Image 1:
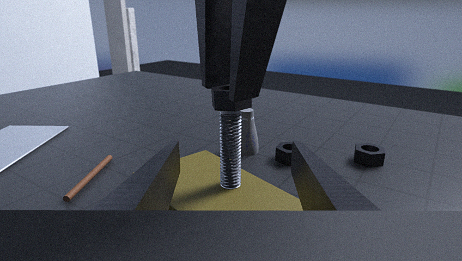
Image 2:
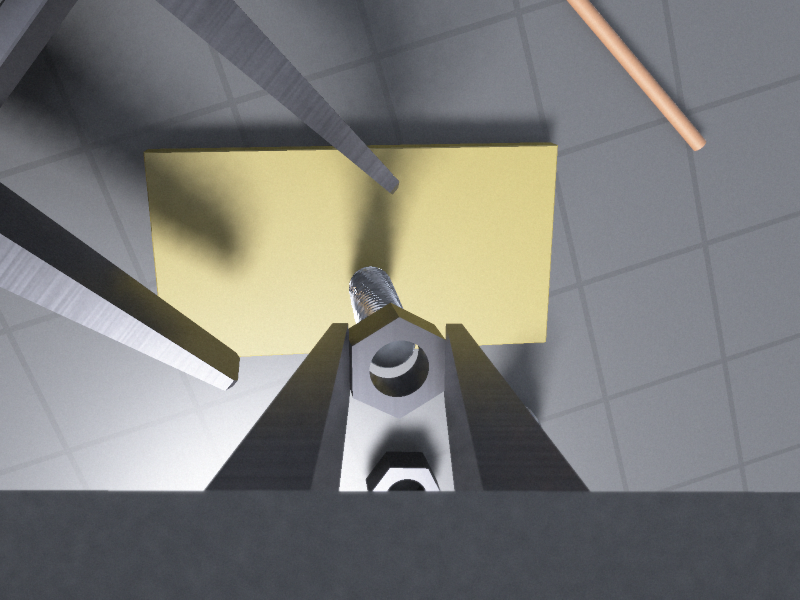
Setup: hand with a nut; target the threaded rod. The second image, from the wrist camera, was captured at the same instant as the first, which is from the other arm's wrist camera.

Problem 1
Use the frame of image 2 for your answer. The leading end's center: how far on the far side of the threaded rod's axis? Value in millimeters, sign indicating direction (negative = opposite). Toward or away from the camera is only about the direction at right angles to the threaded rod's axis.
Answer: 0.7
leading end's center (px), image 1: x=231, y=106
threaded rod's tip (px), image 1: x=230, y=111
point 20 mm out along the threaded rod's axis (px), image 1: x=230, y=73
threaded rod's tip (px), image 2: x=389, y=344
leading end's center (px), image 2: x=390, y=351
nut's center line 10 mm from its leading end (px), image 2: x=399, y=368
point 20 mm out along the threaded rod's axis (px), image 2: x=401, y=380
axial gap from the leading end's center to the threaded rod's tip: 2.3 mm
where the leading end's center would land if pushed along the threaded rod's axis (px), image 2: x=389, y=347
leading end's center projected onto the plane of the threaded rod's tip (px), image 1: x=231, y=111
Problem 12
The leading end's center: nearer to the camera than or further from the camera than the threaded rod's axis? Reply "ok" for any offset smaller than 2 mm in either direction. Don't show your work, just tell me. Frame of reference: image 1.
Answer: ok
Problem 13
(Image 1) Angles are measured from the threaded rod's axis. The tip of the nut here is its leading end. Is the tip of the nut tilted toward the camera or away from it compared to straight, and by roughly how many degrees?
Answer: Toward the camera, 3°
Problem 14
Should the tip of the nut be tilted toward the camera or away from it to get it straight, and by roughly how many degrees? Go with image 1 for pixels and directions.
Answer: Away from the camera, 3°
